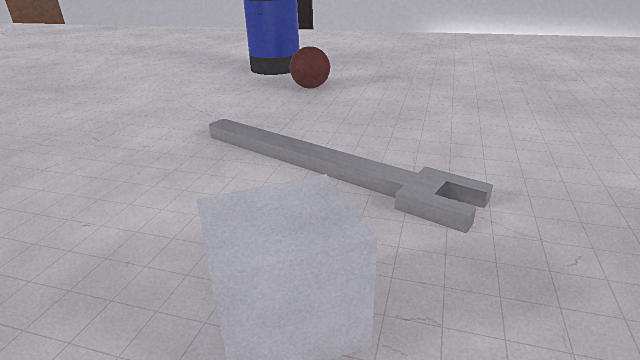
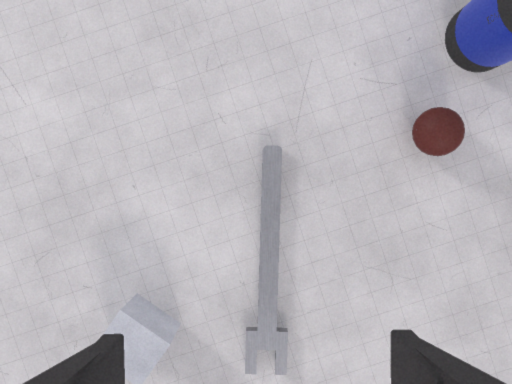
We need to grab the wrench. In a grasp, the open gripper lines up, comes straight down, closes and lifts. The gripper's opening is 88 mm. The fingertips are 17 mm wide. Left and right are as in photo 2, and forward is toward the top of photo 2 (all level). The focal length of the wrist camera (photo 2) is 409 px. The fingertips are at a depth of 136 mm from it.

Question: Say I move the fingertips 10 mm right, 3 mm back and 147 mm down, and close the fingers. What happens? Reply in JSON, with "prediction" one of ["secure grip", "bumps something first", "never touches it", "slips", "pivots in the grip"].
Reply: {"prediction": "secure grip"}

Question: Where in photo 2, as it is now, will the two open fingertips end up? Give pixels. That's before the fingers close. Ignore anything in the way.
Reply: (206, 271) and (334, 269)

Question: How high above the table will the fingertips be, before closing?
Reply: 5 mm
